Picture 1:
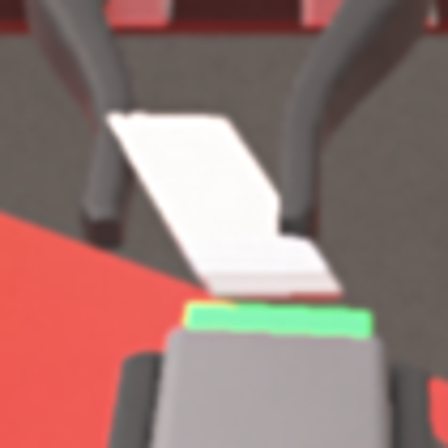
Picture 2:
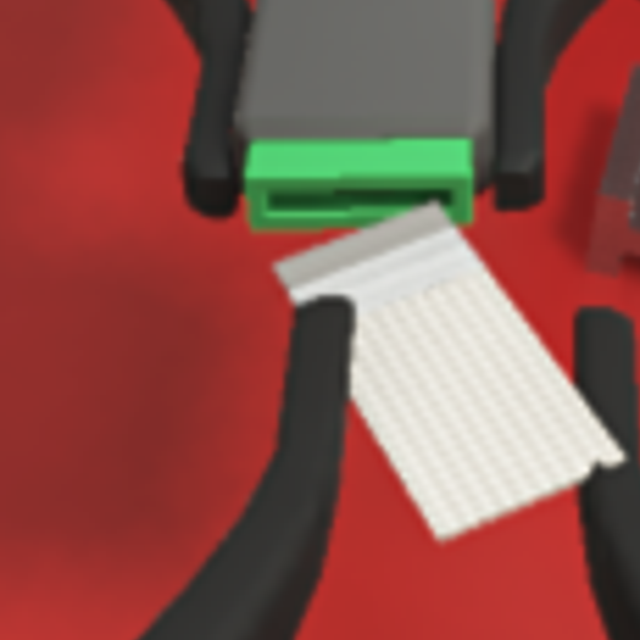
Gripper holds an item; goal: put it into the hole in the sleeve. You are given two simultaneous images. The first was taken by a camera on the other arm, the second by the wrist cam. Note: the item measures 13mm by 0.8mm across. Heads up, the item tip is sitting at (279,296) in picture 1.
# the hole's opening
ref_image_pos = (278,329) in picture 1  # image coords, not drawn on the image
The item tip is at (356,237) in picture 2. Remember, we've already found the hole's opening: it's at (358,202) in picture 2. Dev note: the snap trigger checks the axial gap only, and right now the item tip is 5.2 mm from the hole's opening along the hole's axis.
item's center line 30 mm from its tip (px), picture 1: (181,142)
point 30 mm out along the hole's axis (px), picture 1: (286,176)
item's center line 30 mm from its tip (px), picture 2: (503,456)
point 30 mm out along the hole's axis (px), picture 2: (334,451)
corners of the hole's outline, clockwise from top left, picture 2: (265,195), (449,191), (450,210), (268,213)
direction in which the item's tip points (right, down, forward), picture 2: [-0.43, -0.57, 0.71]
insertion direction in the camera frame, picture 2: [-0.06, -0.66, 0.75]
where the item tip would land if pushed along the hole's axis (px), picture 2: (359,198)
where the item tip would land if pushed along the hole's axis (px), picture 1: (277,325)
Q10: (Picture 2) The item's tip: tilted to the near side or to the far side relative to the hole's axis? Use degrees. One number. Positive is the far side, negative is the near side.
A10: 6
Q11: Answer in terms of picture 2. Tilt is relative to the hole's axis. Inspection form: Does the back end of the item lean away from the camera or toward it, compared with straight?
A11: The back end leans 6° toward the camera.
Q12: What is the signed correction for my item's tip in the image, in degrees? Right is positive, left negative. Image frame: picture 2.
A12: 21°
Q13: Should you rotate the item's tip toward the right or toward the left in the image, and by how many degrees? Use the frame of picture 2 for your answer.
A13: Toward the right, 21°
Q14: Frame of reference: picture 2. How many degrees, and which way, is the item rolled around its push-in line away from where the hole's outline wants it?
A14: 10° counterclockwise.
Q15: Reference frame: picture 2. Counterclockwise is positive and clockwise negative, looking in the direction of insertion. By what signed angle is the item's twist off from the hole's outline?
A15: +10°
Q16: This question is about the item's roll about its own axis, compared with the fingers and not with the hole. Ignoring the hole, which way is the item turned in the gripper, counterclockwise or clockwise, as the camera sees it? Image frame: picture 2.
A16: It's turned counterclockwise in the gripper.
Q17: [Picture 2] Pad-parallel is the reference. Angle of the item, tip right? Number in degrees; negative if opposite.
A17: -22
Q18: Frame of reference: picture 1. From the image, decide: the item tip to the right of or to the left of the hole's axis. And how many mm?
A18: left, 0.1 mm
